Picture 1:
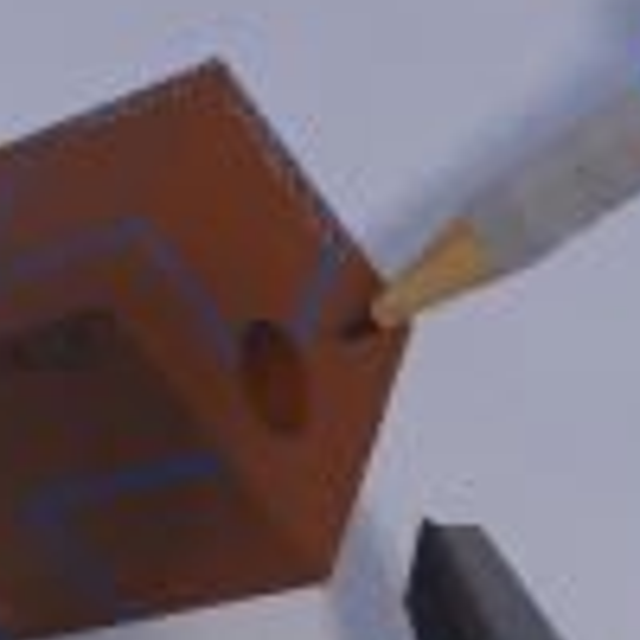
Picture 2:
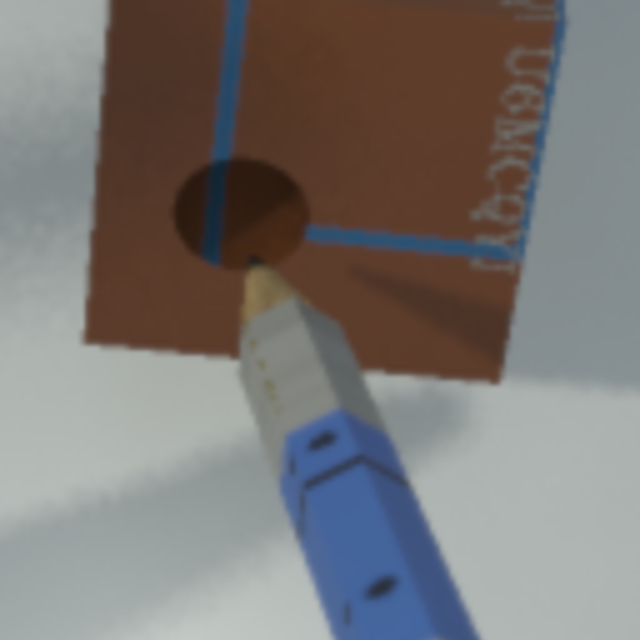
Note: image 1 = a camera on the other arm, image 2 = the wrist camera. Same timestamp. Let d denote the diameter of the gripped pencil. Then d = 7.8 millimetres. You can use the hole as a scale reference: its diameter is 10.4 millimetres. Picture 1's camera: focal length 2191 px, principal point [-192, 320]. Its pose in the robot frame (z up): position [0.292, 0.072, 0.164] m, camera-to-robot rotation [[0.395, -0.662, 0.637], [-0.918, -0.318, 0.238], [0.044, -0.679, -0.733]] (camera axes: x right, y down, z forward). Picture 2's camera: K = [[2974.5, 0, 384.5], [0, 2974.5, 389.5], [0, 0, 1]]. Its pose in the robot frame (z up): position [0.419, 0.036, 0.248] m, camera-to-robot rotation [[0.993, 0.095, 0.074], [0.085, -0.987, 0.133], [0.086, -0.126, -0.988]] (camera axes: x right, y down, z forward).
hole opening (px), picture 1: [275, 379]
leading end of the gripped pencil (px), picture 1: [344, 339]
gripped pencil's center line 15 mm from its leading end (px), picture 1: [485, 242]
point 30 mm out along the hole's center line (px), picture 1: [603, 286]
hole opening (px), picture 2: [241, 215]
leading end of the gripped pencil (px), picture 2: [252, 259]
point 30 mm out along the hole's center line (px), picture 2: [224, 465]
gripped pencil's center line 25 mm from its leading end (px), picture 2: [311, 405]
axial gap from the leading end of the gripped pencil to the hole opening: 7.4 mm
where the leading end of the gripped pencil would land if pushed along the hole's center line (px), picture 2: [256, 202]
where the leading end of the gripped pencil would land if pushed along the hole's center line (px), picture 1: [270, 360]

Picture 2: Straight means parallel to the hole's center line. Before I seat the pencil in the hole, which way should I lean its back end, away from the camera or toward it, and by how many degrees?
Away from the camera, by 13 degrees.

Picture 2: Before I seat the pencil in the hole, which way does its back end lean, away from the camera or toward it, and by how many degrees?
Toward the camera, by 13 degrees.

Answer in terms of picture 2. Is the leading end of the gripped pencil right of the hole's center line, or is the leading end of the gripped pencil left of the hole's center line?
right

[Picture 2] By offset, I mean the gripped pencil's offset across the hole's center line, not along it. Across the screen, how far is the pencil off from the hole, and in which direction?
1.1 mm to the right

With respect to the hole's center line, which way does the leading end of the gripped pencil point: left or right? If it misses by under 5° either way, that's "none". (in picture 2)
left

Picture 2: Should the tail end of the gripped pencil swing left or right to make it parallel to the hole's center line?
left

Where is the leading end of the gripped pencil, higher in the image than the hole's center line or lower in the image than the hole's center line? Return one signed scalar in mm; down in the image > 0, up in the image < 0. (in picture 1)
-1.6

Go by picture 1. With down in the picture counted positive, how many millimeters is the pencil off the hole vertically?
-1.6 mm
